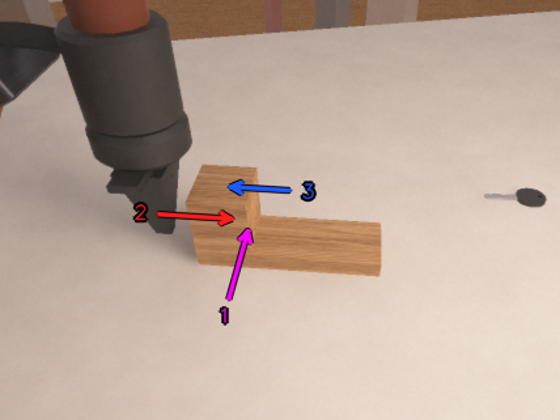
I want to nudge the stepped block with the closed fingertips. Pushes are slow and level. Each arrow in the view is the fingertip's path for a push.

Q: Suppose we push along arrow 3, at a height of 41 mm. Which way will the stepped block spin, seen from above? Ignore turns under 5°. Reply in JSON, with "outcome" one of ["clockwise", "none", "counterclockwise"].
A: {"outcome": "counterclockwise"}
